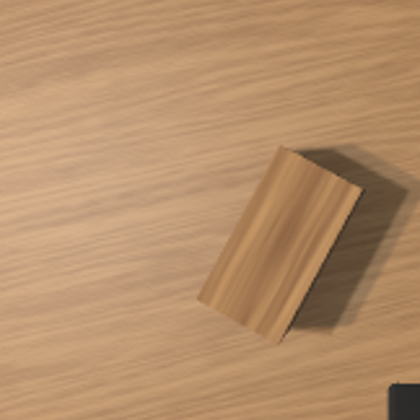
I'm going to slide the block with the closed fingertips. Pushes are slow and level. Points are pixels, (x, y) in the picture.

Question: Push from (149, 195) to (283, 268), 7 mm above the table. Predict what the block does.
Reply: It slides, and turns counterclockwise by about 50° (seen from above).

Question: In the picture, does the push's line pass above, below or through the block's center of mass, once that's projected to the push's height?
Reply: Below it

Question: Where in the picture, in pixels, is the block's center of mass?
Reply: (285, 241)

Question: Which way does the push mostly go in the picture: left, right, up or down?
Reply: right
